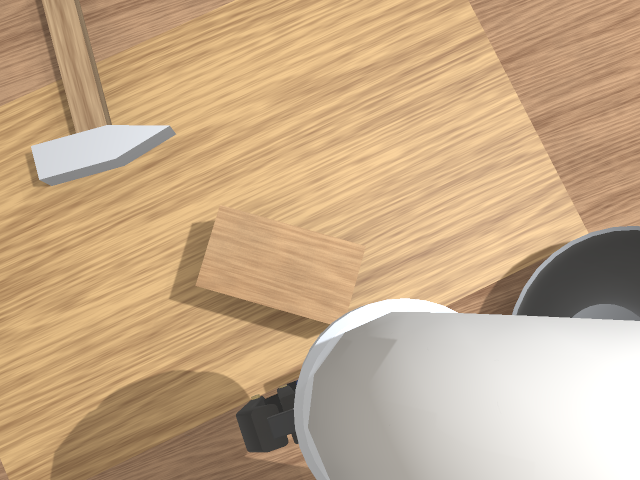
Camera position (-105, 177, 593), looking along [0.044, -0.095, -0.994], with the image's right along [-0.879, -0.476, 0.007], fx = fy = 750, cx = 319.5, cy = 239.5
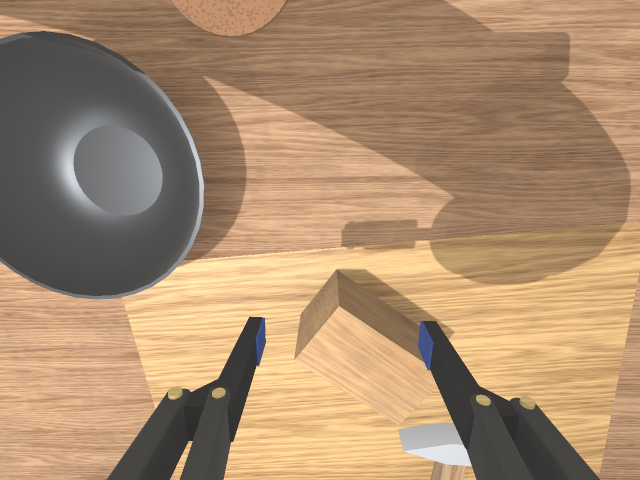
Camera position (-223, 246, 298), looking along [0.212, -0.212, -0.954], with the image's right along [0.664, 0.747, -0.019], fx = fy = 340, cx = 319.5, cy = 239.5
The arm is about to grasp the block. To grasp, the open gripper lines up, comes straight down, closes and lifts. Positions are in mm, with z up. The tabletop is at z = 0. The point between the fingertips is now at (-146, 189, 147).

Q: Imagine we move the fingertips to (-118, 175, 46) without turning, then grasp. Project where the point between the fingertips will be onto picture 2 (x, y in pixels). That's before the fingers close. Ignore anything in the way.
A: (345, 295)

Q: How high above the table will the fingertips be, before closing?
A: 46 mm

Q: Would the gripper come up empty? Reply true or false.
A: true

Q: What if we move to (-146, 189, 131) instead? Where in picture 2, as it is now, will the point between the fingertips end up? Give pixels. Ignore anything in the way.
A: (340, 316)

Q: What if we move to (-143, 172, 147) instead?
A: (320, 354)
